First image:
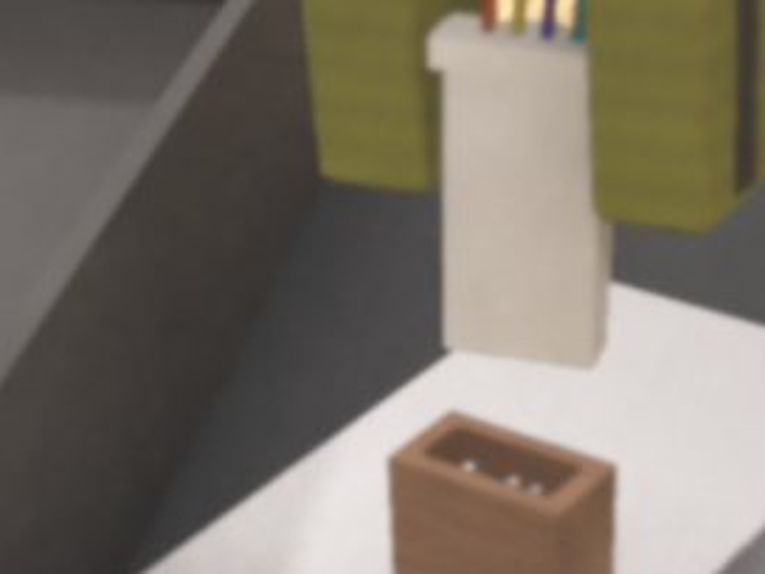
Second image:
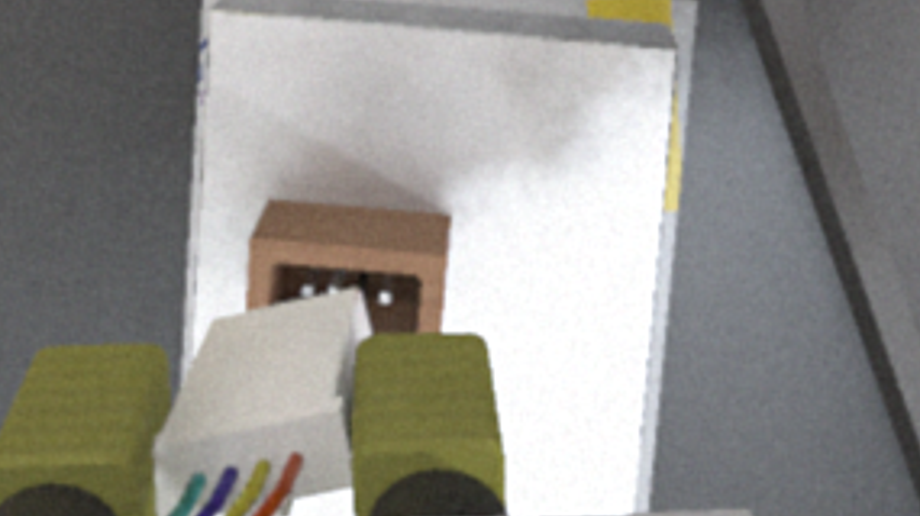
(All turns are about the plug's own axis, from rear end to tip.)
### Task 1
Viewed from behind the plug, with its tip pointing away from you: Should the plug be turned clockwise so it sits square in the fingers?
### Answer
Yes
